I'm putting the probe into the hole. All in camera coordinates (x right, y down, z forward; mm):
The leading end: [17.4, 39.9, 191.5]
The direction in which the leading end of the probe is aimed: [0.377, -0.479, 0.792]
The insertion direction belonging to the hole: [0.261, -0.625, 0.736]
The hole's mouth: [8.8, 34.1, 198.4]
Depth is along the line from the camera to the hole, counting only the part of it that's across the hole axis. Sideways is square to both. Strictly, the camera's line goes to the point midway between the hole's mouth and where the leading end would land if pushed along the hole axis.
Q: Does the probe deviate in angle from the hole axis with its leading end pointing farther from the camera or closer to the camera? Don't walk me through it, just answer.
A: Farther
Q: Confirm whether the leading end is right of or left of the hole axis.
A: Right
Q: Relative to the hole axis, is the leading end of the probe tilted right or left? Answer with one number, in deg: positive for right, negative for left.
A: +8.2
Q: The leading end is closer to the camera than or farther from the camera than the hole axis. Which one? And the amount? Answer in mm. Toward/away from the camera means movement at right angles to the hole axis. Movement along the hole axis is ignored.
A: Closer, 1 mm
